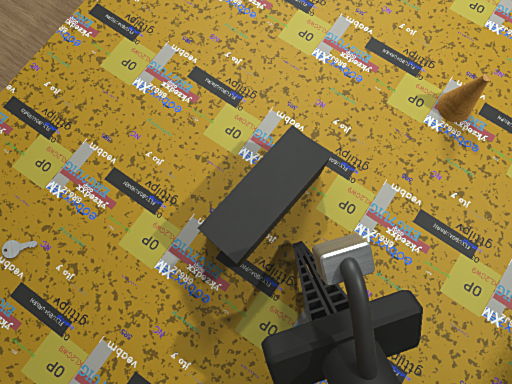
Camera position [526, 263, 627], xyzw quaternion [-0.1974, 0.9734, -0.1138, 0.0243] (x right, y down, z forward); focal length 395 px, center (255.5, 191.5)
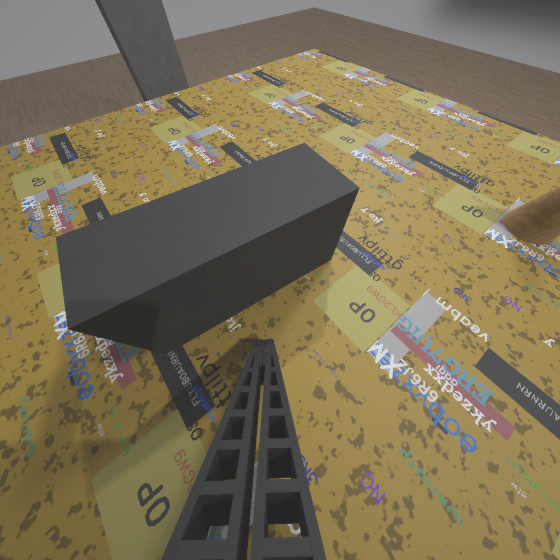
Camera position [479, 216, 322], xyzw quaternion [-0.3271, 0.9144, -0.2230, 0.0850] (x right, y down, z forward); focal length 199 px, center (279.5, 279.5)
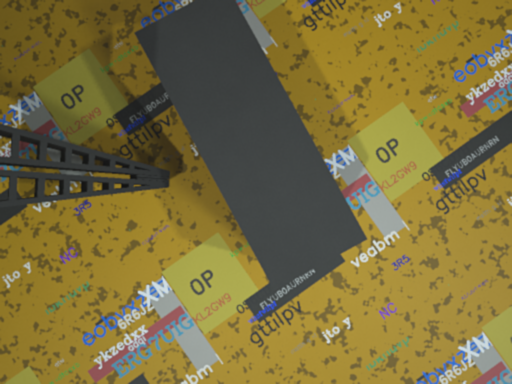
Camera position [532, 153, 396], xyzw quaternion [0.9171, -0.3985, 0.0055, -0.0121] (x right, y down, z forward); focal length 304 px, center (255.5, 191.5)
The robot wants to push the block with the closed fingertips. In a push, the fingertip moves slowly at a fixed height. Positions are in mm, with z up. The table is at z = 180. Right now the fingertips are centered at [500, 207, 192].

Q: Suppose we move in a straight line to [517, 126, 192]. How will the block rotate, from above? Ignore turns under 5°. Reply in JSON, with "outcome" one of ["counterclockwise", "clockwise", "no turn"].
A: {"outcome": "counterclockwise"}
